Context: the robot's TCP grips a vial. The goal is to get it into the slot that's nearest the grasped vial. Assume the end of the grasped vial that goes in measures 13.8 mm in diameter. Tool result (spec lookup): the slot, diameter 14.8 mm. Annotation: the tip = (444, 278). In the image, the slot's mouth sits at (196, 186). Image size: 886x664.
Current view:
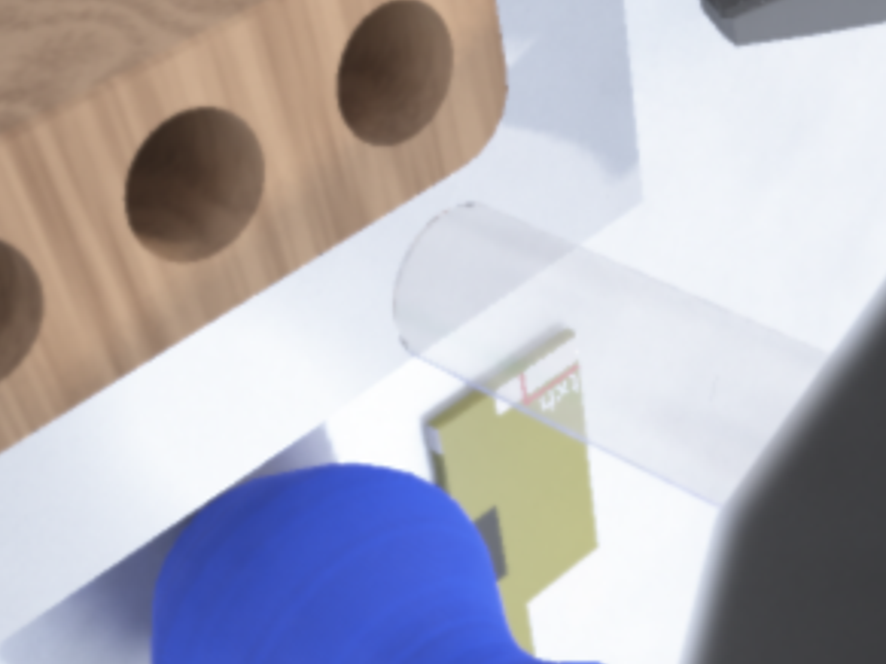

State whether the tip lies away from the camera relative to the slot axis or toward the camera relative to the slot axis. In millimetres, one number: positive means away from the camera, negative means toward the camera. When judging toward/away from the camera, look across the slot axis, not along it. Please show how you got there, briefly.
Tip at (444, 278), slot at (196, 186)
Gap along the axis ≈ 28.5 mm
Pushed straight in, it lands at (240, 166)
Its miss has a component of 28.2 px away from the camera
Scale that way ≈ 8.86 px/mm
Offset = 28.2 / 8.86 = 3.2 mm
So: 3.2

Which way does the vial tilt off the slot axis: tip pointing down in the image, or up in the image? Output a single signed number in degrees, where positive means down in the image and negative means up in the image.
3

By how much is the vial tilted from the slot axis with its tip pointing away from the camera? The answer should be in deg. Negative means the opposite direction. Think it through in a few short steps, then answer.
If it were straight, the vial would be seen about 48° from end-on
It's seen about 55° from end-on
Its back end leans 55 - 48 = 7° away from the camera, so its tip points toward the camera
So: -7

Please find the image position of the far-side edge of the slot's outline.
(252, 216)

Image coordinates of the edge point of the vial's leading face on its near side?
(404, 254)

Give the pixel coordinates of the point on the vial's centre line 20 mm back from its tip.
(640, 369)

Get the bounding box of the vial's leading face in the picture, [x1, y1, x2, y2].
[392, 206, 492, 348]

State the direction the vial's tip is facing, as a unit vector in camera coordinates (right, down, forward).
[-0.81, -0.40, 0.44]

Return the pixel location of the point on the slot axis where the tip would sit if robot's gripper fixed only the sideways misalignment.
(399, 303)

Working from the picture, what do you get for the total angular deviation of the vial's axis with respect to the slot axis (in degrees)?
8°
